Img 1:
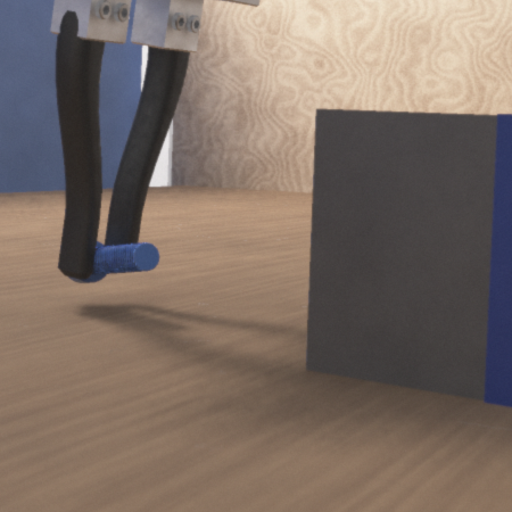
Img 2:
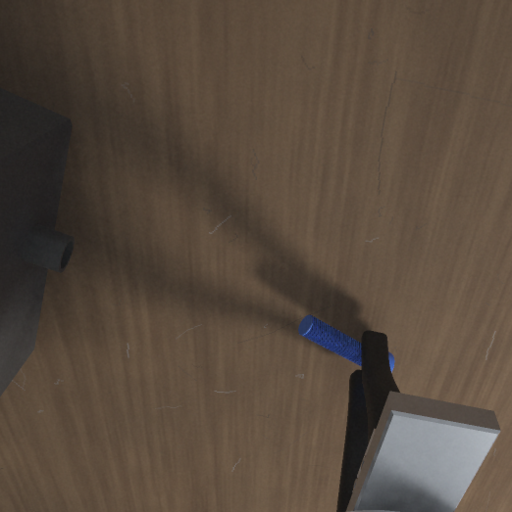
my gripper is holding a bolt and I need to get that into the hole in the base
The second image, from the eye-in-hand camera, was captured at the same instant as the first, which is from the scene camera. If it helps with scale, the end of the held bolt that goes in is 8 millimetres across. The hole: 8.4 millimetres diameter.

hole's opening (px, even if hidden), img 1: [361, 274]
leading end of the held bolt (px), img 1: [147, 256]
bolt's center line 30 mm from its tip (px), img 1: [95, 260]
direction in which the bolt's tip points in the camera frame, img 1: [0.70, -0.06, -0.71]
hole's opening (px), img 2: [66, 254]
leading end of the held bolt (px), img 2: [305, 324]
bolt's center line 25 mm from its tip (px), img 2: [358, 353]
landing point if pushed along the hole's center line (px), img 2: [71, 241]
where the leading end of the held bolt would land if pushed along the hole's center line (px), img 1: [352, 282]
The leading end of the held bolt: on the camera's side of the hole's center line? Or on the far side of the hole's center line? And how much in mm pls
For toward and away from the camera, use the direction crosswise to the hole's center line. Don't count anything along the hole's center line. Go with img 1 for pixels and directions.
camera's side, 3.4 mm
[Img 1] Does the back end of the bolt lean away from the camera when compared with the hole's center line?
yes
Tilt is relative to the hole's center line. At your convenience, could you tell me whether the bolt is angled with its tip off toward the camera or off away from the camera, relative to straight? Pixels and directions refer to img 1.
Toward
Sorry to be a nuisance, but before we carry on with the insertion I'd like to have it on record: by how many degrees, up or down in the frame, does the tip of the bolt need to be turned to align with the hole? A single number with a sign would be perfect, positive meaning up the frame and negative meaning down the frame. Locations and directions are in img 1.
-5.8°
